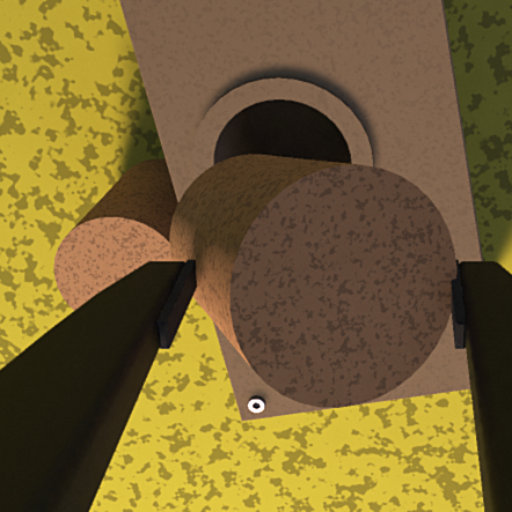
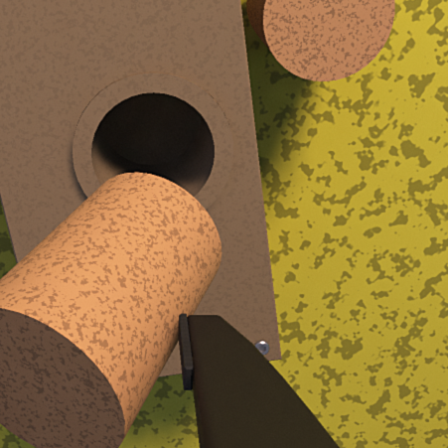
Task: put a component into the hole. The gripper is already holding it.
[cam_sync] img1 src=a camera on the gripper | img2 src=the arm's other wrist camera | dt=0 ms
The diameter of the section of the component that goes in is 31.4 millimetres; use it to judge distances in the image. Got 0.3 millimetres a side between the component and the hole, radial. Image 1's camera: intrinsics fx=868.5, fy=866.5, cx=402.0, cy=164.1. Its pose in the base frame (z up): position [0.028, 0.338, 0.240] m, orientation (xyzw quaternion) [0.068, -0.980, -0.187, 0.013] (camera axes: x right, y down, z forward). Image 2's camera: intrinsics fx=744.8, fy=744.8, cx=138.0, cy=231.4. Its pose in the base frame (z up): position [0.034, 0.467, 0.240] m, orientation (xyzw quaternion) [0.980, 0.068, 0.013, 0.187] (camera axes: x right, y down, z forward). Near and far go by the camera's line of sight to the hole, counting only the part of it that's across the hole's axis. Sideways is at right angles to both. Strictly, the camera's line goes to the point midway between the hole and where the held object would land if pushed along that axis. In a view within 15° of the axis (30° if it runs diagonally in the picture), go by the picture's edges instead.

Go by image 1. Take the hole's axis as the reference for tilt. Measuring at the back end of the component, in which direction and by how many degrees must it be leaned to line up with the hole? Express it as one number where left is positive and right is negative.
+19°

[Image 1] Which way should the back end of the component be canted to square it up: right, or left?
It should be canted left.

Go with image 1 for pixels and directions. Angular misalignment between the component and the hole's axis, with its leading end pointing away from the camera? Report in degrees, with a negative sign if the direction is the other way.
25

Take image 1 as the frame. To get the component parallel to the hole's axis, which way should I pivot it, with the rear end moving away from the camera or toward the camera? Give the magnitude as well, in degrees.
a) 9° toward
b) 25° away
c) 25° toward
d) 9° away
b

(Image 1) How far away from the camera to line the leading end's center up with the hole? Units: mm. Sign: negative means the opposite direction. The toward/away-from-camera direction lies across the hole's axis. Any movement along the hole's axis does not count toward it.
4.3

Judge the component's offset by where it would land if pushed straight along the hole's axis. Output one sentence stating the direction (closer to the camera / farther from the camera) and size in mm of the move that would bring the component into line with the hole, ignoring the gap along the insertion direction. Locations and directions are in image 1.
Move it 4.3 mm farther from the camera.
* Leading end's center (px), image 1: (252, 236)
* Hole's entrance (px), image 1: (282, 165)
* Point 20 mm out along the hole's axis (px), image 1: (270, 200)
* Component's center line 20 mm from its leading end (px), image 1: (289, 255)
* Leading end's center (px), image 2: (153, 235)
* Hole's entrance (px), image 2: (152, 154)
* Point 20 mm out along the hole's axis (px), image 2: (154, 177)
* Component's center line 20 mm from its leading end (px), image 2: (106, 295)
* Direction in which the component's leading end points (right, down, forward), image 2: [0.45, -0.55, 0.70]
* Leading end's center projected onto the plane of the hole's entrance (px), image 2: (150, 170)
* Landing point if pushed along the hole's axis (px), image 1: (284, 147)
